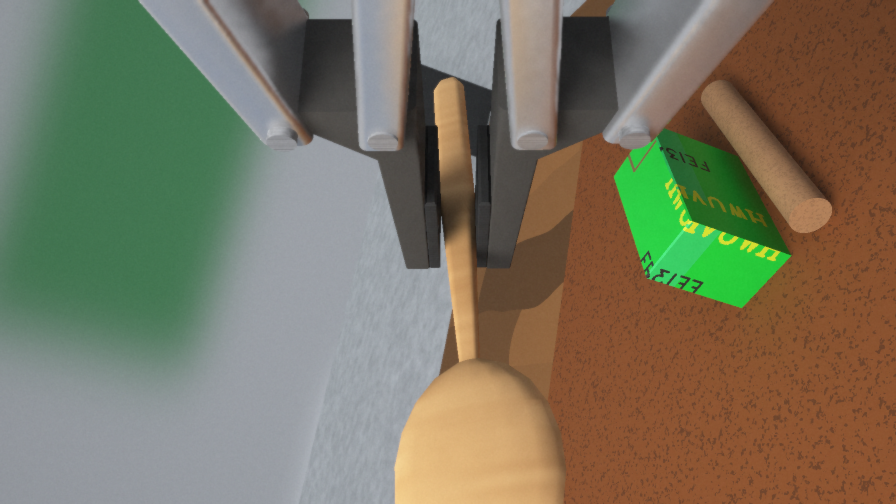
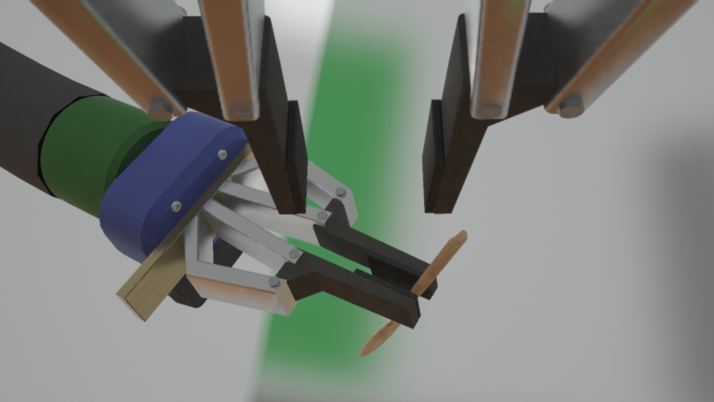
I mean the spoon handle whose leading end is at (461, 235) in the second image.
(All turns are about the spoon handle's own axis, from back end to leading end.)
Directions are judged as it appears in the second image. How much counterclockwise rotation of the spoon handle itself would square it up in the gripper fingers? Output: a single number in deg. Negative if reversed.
+16

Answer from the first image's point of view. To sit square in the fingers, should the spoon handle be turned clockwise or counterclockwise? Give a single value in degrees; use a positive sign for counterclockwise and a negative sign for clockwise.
-16

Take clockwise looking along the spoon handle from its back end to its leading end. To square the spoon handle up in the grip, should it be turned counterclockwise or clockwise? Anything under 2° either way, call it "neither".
clockwise
